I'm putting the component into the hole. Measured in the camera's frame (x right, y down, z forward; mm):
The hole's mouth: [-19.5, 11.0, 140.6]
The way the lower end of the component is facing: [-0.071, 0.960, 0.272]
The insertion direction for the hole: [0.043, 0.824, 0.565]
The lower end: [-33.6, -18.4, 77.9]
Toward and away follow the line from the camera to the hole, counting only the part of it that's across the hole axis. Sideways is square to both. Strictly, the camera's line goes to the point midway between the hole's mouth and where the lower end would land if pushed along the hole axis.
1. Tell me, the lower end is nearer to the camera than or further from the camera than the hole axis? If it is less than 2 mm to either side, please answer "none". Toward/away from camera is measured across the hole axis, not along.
nearer
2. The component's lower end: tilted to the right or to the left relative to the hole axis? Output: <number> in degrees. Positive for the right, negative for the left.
-12
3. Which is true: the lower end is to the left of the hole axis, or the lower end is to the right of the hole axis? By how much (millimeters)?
left, 21.5 mm
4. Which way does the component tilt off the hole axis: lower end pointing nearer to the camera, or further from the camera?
nearer
